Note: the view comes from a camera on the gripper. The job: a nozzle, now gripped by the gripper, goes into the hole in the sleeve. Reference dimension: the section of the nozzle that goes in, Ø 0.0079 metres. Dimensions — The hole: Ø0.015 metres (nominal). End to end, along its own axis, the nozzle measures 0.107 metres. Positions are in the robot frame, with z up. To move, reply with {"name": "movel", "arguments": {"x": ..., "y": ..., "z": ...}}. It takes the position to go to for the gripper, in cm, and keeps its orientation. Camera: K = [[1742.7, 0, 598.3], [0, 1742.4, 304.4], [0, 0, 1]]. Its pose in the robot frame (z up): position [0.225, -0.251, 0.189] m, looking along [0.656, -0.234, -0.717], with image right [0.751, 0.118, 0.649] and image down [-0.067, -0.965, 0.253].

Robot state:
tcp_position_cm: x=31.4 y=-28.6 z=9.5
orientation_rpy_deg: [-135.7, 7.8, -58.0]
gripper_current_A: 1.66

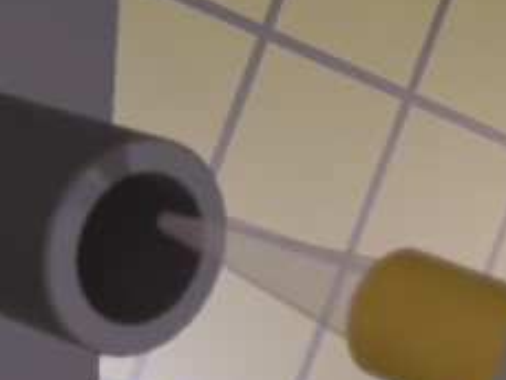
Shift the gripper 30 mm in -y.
{"name": "movel", "arguments": {"x": 31.4, "y": -31.6, "z": 9.5}}
